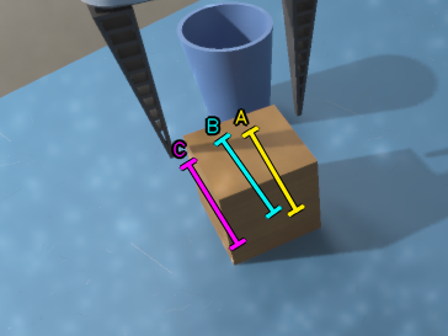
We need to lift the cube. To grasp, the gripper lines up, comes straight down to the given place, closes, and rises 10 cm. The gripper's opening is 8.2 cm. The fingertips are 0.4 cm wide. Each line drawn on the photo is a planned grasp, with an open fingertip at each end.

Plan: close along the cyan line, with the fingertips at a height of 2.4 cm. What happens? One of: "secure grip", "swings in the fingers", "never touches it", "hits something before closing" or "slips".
hits something before closing
